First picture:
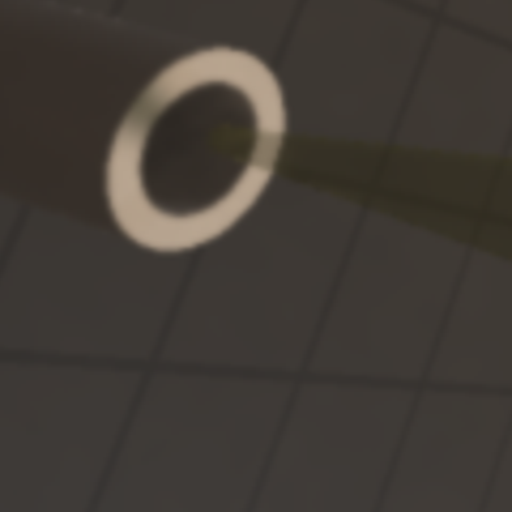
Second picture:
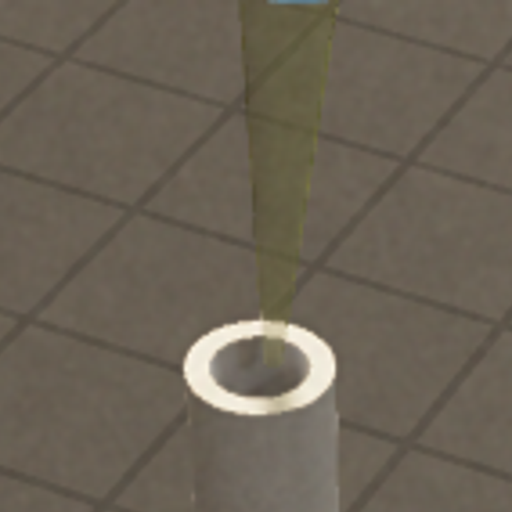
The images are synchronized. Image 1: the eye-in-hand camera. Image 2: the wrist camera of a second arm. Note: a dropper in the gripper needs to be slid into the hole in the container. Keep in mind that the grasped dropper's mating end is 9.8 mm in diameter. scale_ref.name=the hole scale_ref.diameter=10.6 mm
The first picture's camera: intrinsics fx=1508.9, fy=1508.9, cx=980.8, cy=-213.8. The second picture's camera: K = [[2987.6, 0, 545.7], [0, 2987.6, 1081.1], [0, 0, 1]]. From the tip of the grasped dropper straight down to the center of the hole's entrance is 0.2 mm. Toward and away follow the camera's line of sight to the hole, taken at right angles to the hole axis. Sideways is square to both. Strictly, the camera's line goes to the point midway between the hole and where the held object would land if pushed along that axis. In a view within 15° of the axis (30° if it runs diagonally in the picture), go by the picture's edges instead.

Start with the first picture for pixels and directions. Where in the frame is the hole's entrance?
[201, 148]
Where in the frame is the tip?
[217, 138]
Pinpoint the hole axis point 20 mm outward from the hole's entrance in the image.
[394, 206]
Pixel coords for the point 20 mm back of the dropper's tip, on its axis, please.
[424, 186]
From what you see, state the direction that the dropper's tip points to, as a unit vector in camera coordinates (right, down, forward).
[-0.94, -0.10, 0.33]
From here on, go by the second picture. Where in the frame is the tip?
[272, 362]
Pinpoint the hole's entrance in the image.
[259, 366]
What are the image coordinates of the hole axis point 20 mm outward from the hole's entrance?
[251, 199]
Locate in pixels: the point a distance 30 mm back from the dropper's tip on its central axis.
[283, 104]
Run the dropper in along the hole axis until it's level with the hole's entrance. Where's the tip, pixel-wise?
[272, 364]
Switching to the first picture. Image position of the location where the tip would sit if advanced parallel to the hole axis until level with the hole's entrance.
[215, 137]
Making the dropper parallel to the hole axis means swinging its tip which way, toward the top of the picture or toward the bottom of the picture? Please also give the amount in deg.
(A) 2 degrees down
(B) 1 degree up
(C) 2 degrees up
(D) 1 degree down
C
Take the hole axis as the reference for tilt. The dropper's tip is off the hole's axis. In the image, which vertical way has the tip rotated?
Down
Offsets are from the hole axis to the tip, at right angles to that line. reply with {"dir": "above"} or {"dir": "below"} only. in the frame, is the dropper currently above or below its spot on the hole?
{"dir": "above"}
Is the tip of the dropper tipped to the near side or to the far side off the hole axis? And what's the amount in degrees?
Near side, 3 degrees
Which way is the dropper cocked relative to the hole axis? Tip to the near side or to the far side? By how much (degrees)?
Near side, 3 degrees
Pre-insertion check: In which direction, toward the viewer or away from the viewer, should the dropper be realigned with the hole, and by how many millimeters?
Toward the viewer, 0.9 mm
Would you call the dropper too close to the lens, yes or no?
No
